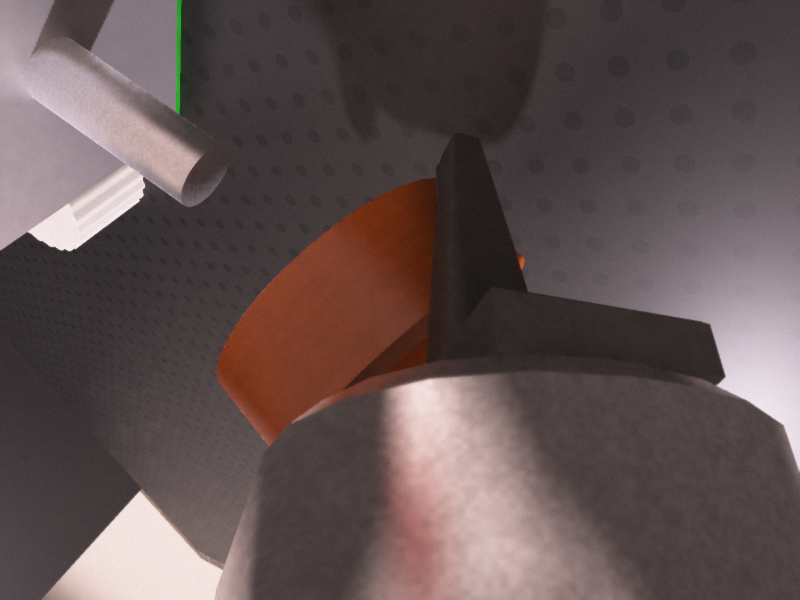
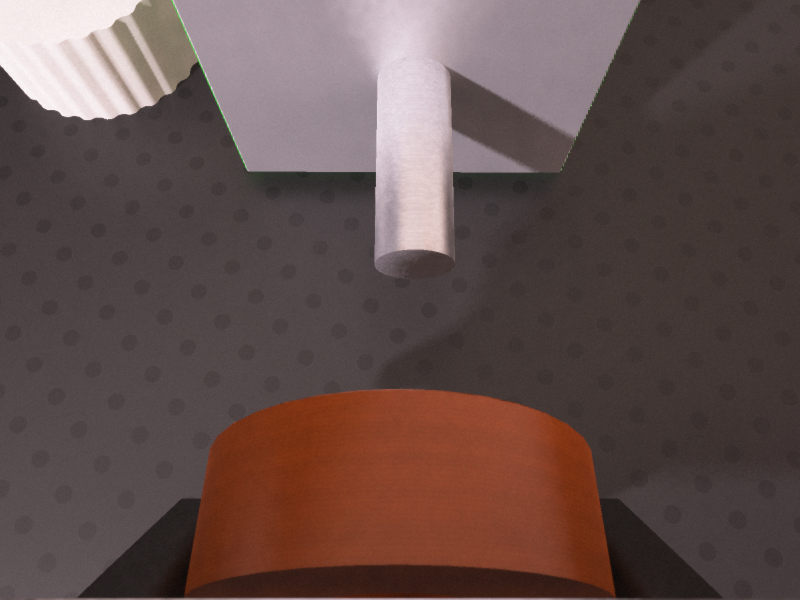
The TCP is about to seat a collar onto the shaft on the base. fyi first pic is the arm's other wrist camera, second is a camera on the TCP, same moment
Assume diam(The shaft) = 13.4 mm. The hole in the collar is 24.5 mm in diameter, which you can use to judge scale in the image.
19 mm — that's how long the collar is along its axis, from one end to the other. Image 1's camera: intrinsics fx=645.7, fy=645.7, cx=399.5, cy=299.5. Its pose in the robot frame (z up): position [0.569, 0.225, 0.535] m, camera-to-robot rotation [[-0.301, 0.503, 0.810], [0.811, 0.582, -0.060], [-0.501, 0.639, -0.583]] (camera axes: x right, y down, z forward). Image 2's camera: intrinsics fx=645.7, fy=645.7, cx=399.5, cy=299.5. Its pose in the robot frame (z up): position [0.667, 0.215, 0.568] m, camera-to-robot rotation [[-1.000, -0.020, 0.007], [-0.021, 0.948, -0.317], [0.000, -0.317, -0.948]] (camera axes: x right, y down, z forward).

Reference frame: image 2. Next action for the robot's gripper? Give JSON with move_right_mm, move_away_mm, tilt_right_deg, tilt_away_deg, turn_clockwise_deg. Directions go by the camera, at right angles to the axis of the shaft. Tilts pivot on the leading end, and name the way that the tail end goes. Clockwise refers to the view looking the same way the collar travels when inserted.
{"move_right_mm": 2.3, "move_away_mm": 1.4, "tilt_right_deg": 0, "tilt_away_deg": 15, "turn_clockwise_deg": 0}
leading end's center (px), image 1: [343, 289]
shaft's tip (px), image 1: [206, 176]
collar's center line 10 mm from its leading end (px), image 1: [378, 329]
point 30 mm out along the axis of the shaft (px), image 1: [336, 268]
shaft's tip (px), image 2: [414, 265]
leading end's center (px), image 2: [400, 470]
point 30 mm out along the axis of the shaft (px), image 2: [415, 450]
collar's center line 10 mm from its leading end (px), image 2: [400, 540]
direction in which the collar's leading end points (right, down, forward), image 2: [0.00, -0.83, 0.56]
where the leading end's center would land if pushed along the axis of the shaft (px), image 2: [401, 261]
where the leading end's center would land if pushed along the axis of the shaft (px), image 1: [200, 188]
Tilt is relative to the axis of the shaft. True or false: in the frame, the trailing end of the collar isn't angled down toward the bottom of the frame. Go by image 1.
False
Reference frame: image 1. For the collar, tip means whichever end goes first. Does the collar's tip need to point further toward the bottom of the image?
Yes
